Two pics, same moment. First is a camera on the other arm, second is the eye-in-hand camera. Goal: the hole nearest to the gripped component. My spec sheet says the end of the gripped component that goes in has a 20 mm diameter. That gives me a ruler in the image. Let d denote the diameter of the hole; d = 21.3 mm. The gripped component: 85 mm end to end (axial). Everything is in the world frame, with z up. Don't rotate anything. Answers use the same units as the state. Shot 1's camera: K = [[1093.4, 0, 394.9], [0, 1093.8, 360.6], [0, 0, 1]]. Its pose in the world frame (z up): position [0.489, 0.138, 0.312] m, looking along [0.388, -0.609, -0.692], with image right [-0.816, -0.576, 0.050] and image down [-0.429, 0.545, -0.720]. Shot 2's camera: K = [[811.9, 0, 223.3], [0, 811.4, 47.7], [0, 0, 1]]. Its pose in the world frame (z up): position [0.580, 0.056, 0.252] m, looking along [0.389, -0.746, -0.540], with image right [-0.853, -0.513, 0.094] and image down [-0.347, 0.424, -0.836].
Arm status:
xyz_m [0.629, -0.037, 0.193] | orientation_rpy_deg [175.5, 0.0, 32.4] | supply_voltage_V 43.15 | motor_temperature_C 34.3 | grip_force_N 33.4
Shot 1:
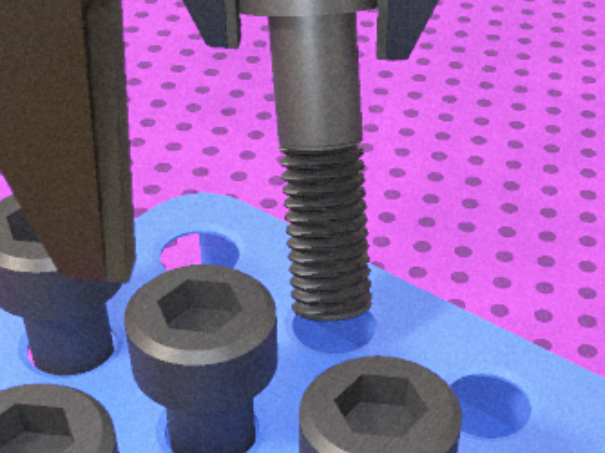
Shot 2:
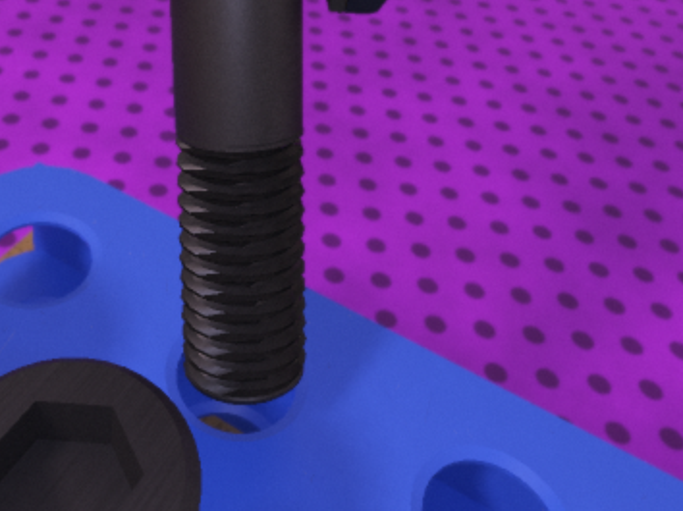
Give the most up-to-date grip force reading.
33.4 N
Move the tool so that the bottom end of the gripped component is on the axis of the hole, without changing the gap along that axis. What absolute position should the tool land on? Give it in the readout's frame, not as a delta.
[0.632, -0.042, 0.193]
